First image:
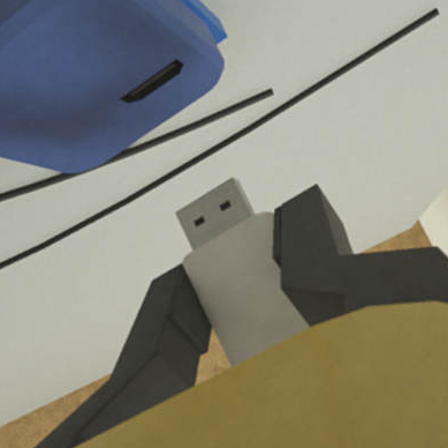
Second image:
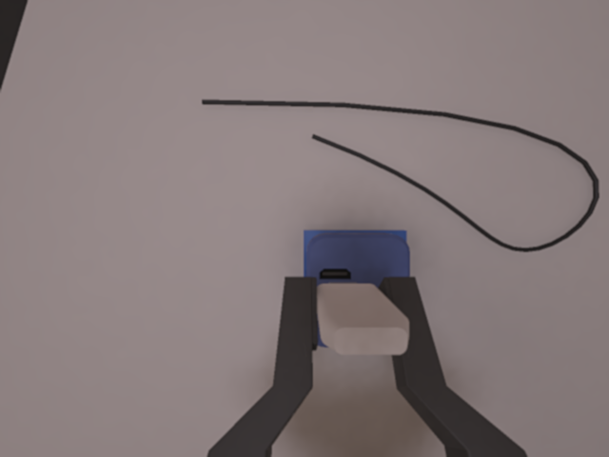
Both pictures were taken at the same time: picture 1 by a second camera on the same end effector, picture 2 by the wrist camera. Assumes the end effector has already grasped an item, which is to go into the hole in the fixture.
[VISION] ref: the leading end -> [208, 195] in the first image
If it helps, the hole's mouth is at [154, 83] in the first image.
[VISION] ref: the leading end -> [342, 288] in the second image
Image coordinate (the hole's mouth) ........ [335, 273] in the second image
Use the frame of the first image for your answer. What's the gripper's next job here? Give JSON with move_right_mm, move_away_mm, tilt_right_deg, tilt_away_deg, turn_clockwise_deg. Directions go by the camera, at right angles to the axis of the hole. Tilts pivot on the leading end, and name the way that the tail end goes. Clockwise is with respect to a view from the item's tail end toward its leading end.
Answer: {"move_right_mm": 0.0, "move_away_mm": 0.0, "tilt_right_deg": 0, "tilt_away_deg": 0, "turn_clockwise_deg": 0}

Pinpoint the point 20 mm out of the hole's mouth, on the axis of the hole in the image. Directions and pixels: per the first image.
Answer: [194, 168]

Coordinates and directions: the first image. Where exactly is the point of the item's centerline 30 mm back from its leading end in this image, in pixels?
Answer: [274, 332]

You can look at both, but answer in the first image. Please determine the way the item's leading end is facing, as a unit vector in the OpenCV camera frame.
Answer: [-0.44, -0.89, 0.14]

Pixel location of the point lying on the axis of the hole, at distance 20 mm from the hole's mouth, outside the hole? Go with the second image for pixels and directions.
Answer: [340, 284]

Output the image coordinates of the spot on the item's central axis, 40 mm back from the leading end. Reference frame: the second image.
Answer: [365, 331]

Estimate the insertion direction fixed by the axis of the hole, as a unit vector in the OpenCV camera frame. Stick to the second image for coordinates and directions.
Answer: [0.00, -0.04, 1.00]

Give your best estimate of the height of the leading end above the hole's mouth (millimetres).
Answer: 26.3 mm

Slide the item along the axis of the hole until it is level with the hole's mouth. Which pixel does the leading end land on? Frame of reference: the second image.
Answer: [335, 273]

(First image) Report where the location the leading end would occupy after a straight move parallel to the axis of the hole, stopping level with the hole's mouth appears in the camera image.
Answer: [153, 83]
